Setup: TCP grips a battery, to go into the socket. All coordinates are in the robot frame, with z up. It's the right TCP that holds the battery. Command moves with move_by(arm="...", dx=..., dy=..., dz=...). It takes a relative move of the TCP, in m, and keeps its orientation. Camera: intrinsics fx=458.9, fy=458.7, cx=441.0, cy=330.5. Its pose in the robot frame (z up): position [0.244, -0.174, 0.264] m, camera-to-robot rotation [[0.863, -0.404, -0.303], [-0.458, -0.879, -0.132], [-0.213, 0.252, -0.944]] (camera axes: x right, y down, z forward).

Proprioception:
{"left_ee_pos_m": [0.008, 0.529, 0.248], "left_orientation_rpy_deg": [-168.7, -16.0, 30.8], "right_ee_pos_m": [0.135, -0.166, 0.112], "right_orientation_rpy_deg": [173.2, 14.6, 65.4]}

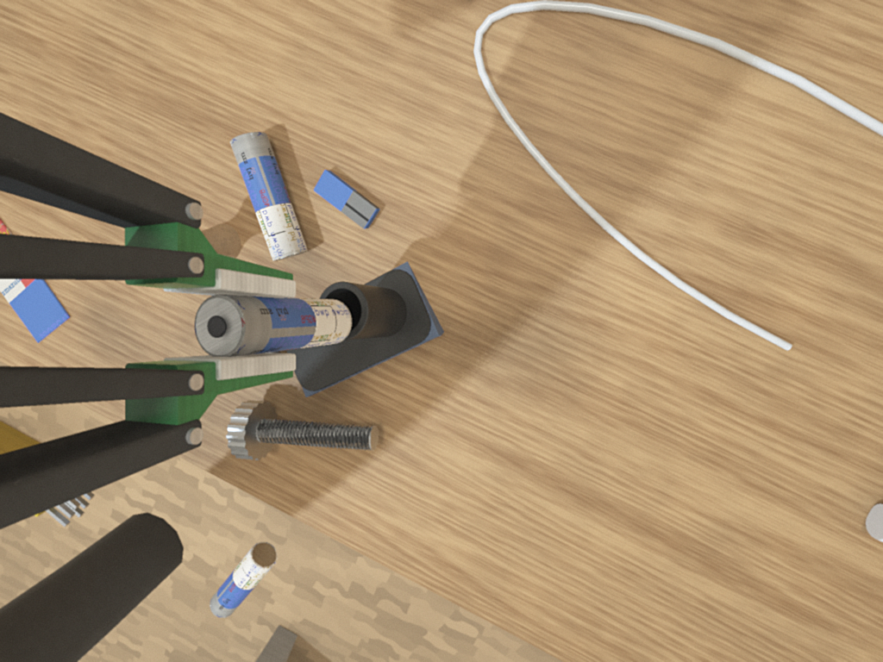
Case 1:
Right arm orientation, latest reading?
[173.2, 14.6, 65.4]
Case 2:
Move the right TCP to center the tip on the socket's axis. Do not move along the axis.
move_by(arm="right", dx=0.000, dy=0.006, dz=-0.002)
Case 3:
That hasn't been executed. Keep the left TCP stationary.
move_by(arm="left", dx=0.000, dy=0.000, dz=0.000)
